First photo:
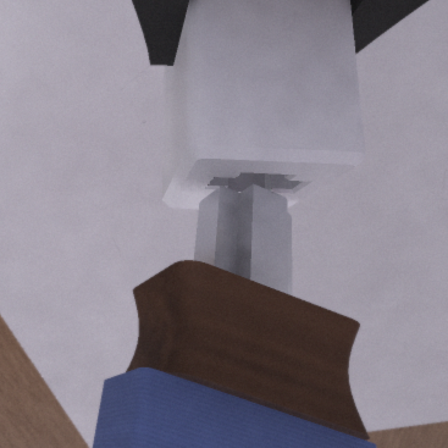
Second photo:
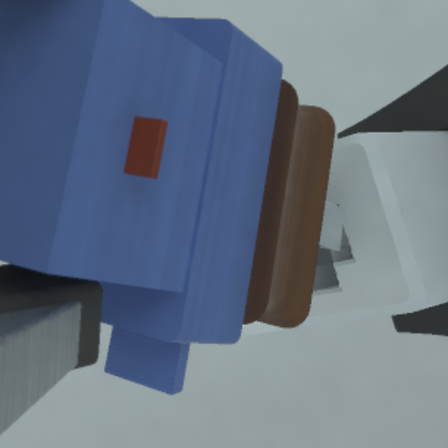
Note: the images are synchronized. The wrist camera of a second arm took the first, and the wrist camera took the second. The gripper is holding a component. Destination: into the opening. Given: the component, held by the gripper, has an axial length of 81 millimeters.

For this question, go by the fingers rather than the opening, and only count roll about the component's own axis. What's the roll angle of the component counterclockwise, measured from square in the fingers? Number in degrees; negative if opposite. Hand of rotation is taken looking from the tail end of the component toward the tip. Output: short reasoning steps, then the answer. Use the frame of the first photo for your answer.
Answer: Across its tip, its midline runs from x=211, y=192 to x=277, y=219
Square in the fingers, that would run from x=211, y=192 to x=277, y=219
So it's rolled about 0°
Answer: 0
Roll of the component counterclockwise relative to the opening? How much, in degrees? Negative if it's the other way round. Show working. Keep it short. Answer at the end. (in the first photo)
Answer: Across its tip, its midline runs from x=211, y=192 to x=277, y=219
Matched to the opening, that would run from x=206, y=199 to x=284, y=213
So it's rolled about 21° clockwise
Answer: -21
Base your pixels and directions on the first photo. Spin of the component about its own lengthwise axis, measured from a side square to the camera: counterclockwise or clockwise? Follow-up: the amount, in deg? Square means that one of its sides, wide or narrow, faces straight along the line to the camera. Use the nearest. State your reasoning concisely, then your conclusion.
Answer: Across its tip, its midline runs from x=211, y=192 to x=277, y=219
Square to the camera, that would run from x=205, y=203 to x=286, y=209
So it's rolled about 34° clockwise
Answer: clockwise, 34°
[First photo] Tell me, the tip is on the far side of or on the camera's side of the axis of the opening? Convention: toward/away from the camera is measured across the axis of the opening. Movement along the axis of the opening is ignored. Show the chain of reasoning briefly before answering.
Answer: The first photo: tip at x=244, y=206, opening at x=255, y=185
The second photo: tip at x=299, y=222, opening at x=303, y=242
Let g be the gap along the axis, d the offset away from the first photo's camera, and s the offset to the right in the first photo
s ≈ -2.1 mm
In the first photo it looks 3.9 mm out along the axis: 0.97 g + 0.24 d = 3.9
In the second photo it looks -0.1 mm out along the axis: 0.58 g + 0.78 d - 0.25 s = -0.1
Solving: g = 5.2 mm, d = -4.6 mm
Answer: camera's side
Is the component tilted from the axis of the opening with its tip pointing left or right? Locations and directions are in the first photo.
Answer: right
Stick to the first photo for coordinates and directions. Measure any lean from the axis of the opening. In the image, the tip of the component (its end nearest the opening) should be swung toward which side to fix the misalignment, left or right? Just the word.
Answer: left
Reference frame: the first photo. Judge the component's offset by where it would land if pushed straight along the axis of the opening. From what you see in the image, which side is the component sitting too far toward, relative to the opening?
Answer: The left
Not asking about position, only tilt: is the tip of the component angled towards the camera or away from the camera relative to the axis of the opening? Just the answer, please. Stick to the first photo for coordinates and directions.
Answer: away
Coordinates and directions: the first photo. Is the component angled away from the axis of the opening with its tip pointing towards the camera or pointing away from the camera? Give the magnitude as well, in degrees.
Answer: away, 20°
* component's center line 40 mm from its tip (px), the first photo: x=234, y=436
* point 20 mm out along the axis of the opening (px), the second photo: x=232, y=254
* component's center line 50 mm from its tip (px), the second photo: x=165, y=171
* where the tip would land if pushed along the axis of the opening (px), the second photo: x=316, y=220
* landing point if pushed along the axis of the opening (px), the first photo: x=243, y=179
